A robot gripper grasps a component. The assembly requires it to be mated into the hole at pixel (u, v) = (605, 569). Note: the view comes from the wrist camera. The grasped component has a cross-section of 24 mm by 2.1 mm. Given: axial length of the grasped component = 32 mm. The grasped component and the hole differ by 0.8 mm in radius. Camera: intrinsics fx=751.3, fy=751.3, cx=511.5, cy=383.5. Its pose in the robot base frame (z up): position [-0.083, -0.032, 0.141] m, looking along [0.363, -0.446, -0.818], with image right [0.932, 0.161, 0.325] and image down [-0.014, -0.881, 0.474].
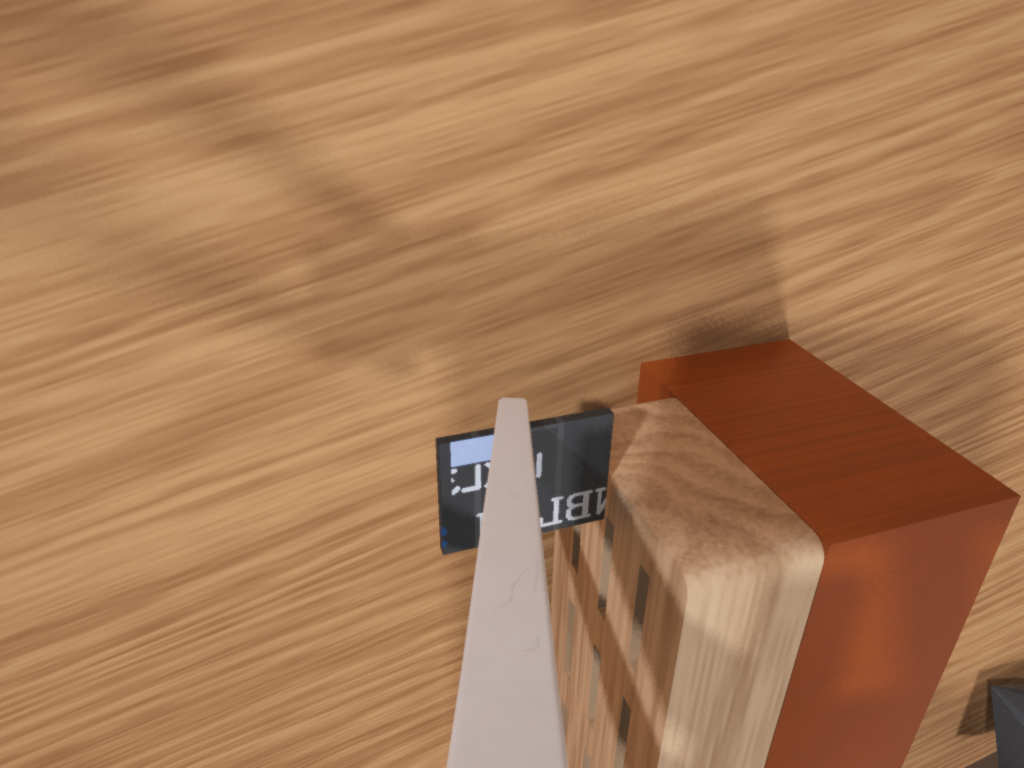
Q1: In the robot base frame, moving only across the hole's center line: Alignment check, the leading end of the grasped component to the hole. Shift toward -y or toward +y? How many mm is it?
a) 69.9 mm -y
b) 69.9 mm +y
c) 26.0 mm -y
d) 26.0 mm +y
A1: c
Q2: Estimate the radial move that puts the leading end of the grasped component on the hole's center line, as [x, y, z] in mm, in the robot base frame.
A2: [4.1, -26.0, 0.2]
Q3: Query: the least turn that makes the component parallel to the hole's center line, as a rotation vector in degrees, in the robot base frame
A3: [0, 0, 0]
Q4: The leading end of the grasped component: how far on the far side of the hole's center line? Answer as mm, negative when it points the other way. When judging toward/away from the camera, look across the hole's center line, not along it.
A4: -17.9
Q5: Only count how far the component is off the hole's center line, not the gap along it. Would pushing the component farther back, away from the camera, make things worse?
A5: No
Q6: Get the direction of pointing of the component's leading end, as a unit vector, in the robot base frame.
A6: [0.99, 0.16, 0.00]
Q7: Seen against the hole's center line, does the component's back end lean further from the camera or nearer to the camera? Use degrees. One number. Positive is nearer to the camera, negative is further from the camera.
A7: 0
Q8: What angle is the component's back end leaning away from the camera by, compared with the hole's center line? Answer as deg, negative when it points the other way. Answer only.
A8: 0
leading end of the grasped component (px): (607, 465)
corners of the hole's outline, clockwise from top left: (606, 514), (614, 526), (604, 621), (597, 608)
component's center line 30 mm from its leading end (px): (450, 496)
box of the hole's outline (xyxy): [597, 514, 614, 621]
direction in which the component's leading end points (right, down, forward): [0.95, -0.15, 0.29]
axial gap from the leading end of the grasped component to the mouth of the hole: 1.7 mm
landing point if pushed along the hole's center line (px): (615, 463)
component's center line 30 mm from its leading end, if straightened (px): (450, 496)
